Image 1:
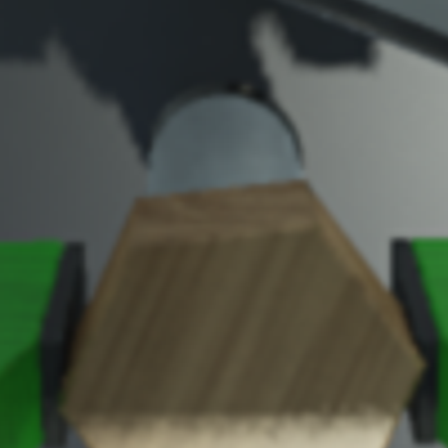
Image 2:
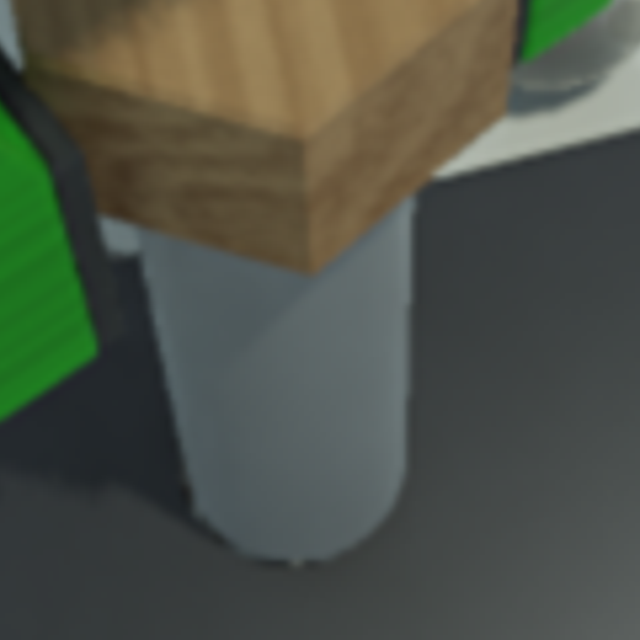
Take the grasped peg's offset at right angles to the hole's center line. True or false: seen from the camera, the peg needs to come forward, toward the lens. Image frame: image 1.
True

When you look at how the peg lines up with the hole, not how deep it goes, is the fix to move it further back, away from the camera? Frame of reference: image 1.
No

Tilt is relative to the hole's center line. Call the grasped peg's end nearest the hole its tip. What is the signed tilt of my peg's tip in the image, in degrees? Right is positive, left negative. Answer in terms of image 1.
-4°

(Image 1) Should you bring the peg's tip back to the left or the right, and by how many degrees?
The right, 4°

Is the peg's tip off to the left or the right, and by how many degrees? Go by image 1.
The left, 4°

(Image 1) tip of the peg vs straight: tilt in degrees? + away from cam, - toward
+4°
